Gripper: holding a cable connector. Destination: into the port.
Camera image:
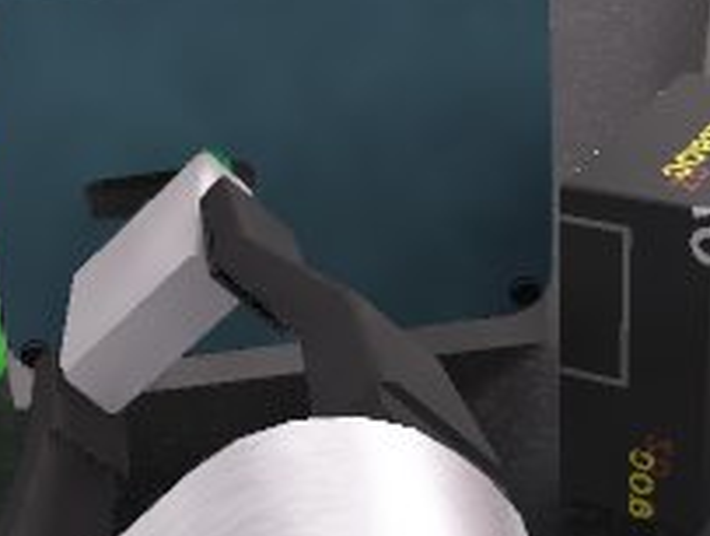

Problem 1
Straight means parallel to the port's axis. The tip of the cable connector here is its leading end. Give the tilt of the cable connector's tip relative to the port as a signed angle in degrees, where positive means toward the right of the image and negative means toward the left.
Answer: +5°
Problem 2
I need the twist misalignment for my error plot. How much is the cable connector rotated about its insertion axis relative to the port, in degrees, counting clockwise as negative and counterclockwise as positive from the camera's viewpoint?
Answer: 41°
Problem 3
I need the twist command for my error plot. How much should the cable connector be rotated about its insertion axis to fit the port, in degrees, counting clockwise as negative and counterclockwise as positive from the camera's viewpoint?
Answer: -41°
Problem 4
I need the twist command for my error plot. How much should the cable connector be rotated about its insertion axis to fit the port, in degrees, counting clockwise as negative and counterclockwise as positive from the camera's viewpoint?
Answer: -41°
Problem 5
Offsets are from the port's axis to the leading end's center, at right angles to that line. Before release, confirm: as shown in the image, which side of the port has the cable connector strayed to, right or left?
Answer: Left
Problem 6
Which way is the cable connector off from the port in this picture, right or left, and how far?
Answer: Left, 1.5 mm
